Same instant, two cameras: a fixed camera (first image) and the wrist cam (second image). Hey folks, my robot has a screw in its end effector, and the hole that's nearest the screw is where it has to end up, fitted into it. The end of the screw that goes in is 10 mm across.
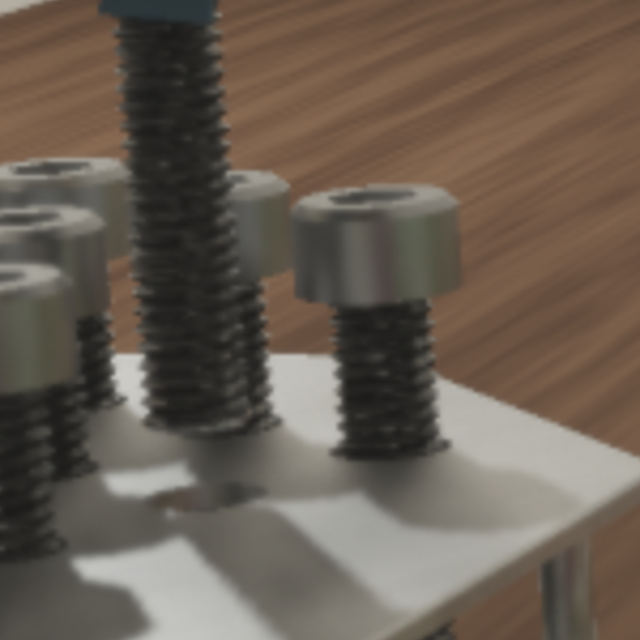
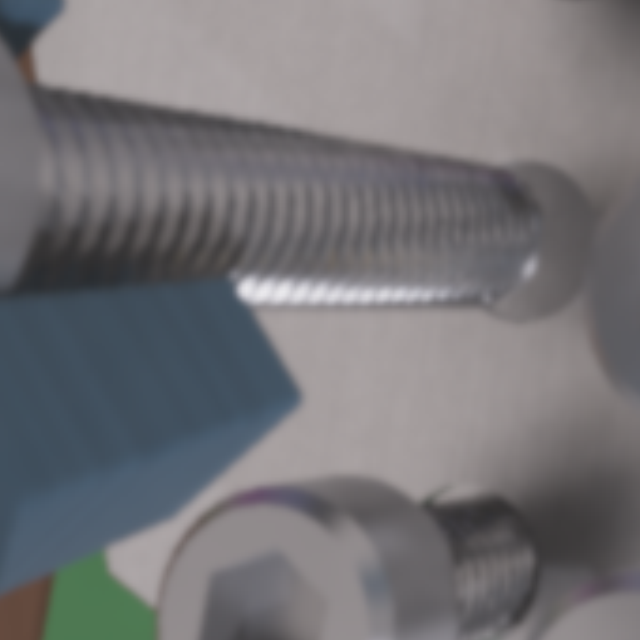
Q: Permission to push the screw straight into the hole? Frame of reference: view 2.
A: Yes. It's lined up and straight, so push it straight in.
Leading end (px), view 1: [197, 423]
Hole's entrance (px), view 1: [204, 496]
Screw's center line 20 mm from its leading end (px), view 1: [180, 201]
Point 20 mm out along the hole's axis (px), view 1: [187, 275]
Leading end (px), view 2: [478, 236]
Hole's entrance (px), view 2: [522, 241]
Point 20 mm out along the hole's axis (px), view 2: [368, 227]
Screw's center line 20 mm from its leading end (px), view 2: [306, 220]
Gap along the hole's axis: 0.0066 m
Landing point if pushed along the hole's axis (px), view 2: [523, 240]
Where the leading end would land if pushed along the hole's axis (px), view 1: [203, 496]
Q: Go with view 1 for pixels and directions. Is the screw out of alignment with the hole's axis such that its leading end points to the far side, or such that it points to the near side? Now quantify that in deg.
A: 0 deg
